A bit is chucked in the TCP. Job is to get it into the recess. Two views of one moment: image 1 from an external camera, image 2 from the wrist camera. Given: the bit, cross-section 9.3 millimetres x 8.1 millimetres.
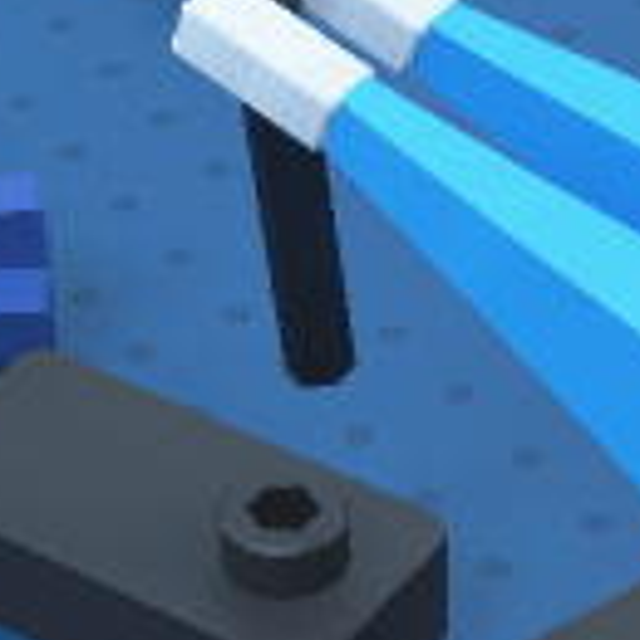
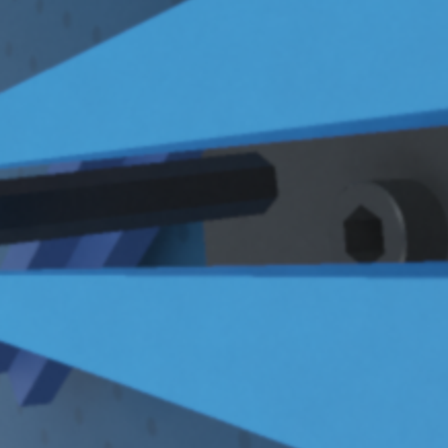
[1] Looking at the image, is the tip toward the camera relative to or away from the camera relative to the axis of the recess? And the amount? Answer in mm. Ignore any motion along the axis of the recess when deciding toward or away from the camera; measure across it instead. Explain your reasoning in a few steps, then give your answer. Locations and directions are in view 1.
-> View 1: tip at (321, 369), recess at (283, 508)
View 2: tip at (263, 182), recess at (363, 236)
Let g be the gap along the axis, d the offset away from view 1's camera, and s the offset to the right in view 1
s ≈ 5.6 mm
In view 1 it looks 17.4 mm out along the axis: 0.75 g + 0.66 d - 0.01 s = 17.4
In view 2 it looks -9.0 mm across the axis (down is positive): -0.83 d - 0.56 s = -9.0
Solving: g = 17.1 mm, d = 7.1 mm
Final answer: 7.1 mm away
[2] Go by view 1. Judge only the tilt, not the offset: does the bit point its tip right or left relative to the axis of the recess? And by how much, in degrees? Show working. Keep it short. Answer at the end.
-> Tip at (321, 369)
30 mm back along its center line: (291, 182)
If it were straight, that would be at (313, 180)
The difference has a component of 22.4 px left
At about 8.13 px/mm, that's 22.4 / 8.13 = 2.8 mm
Its rear end leans asin(2.8 / 30) = 5° that way, so its tip points right
Final answer: 5° right
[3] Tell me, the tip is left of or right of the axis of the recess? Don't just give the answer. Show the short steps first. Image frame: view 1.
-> Tip at (321, 369), recess at (283, 508)
Gap along the axis ≈ 17.0 mm
Pushed straight in, it lands at (325, 471)
Its miss has a component of 43.4 px right
Scale that way ≈ 7.76 px/mm
Offset = 43.4 / 7.76 = 5.6 mm
Final answer: right
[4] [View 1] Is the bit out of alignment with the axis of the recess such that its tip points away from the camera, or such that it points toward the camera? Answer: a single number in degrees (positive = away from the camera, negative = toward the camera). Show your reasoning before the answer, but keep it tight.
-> Tip at (321, 369)
30 mm back along its center line: (291, 182)
If it were straight, that would be at (313, 180)
The difference has a component of 0.0 px toward the camera
At about 4.76 px/mm, that's 0.0 / 4.76 = 0.0 mm
Its rear end leans asin(0.0 / 30) = 0° that way
Final answer: 0
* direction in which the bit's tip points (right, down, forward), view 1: [0.16, 0.84, 0.52]
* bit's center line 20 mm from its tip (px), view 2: (139, 196)
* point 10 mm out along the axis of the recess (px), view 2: (307, 240)
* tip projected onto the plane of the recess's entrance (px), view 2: (360, 177)
